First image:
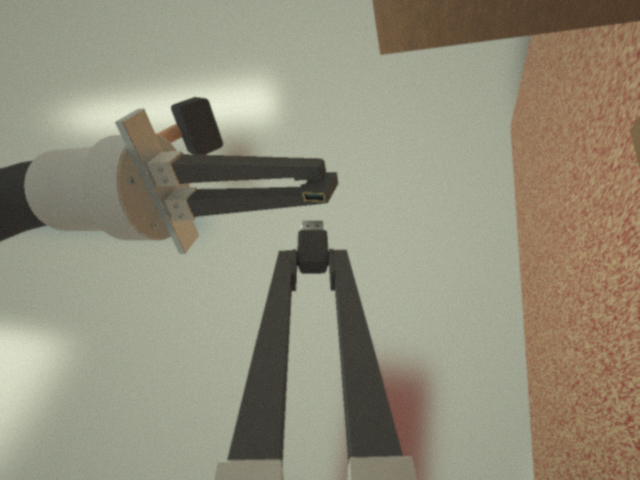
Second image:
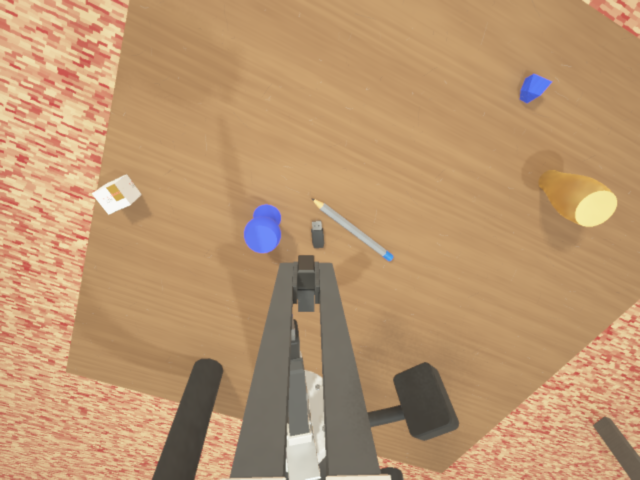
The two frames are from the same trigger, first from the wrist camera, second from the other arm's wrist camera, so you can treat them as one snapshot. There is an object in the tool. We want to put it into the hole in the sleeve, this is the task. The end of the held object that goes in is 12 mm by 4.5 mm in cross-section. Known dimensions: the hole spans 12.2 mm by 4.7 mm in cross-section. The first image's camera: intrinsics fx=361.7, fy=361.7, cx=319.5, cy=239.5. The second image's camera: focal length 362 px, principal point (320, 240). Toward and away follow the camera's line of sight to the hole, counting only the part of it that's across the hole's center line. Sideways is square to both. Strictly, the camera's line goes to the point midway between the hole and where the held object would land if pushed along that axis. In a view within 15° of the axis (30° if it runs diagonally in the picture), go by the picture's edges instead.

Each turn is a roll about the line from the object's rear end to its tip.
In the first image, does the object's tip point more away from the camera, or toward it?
away
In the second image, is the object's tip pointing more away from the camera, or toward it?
toward
